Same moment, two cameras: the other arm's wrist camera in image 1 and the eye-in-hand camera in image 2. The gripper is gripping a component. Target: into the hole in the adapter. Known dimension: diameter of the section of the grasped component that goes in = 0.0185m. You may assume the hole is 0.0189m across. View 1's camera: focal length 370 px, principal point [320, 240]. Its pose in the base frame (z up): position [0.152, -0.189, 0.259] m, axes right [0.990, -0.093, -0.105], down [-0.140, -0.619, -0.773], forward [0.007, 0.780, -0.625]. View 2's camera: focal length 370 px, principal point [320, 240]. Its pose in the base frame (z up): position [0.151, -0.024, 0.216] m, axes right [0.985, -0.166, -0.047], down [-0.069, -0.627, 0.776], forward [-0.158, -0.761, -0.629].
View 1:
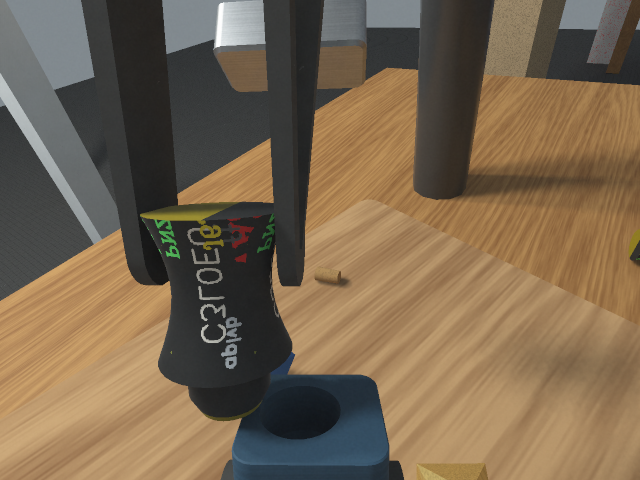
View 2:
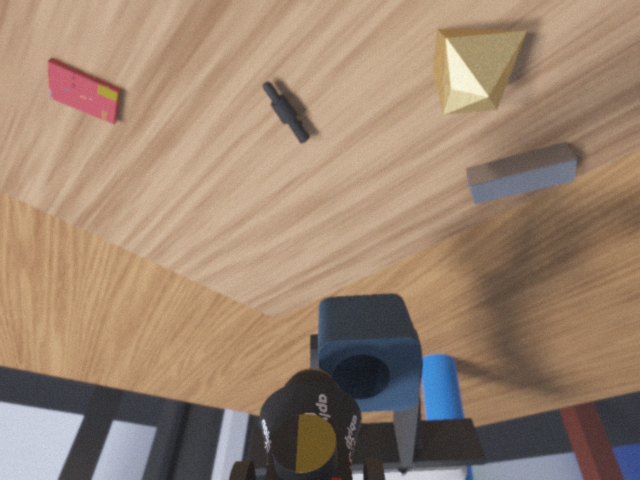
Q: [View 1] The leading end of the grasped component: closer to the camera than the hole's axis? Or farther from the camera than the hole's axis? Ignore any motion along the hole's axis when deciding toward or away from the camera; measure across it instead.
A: farther
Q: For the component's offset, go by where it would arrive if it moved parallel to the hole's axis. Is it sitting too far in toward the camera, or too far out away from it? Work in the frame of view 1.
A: Too far out away from it
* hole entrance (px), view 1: [300, 409]
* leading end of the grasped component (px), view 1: [231, 400]
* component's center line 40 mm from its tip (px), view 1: [219, 233]
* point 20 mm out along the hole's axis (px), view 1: [297, 330]
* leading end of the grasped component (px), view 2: [311, 385]
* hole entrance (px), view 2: [361, 377]
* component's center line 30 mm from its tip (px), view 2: [309, 479]
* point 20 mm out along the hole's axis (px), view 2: [368, 432]
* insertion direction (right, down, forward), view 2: [0.00, -0.40, 0.91]
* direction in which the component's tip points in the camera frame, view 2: [0.00, -0.40, 0.91]
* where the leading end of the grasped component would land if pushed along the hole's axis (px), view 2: [311, 379]
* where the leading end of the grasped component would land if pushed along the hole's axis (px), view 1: [232, 409]
